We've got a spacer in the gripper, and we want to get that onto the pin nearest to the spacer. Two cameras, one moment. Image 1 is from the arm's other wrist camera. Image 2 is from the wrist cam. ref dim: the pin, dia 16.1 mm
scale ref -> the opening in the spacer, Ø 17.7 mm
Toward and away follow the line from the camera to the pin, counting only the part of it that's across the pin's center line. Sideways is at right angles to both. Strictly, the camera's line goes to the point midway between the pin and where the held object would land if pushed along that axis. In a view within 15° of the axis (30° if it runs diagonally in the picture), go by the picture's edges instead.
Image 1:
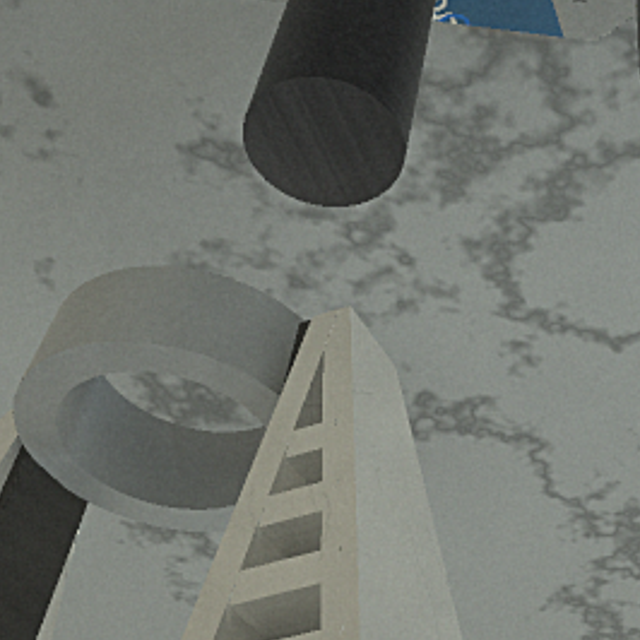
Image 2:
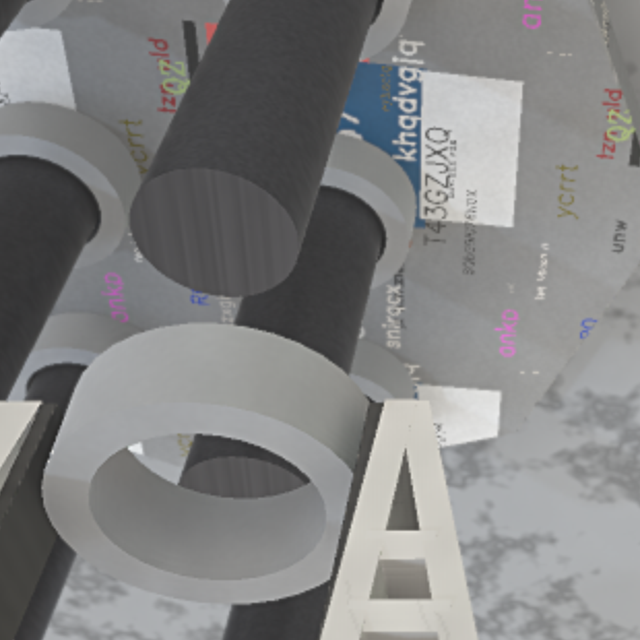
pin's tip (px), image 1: (324, 144)
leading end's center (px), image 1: (198, 366)
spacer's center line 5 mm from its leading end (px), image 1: (181, 410)
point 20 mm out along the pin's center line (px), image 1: (287, 278)
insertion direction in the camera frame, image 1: [-0.02, -0.67, 0.74]
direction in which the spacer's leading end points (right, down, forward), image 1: [0.03, -0.68, 0.73]
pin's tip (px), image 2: (214, 235)
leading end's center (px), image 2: (229, 429)
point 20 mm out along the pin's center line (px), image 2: (158, 380)
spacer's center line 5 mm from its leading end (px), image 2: (218, 475)
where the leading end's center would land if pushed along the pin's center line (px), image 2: (295, 226)
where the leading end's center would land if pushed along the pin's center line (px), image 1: (261, 176)
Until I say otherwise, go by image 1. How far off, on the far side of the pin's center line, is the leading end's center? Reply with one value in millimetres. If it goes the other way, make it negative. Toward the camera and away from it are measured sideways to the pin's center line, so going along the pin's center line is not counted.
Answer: +6.4
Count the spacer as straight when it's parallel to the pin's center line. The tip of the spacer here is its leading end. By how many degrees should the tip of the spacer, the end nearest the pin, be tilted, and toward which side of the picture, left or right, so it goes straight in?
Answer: 2° to the left
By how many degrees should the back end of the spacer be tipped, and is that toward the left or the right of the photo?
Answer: 2°, toward the right.
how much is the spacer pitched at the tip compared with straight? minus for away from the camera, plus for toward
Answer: +2°
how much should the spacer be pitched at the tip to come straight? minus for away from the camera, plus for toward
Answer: -2°
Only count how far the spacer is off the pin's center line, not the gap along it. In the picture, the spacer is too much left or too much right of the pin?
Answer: Too much left
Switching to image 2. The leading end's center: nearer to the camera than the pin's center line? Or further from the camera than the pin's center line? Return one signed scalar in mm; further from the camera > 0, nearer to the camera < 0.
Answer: -4.5
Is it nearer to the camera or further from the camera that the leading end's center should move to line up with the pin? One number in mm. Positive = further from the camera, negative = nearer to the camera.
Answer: +4.5
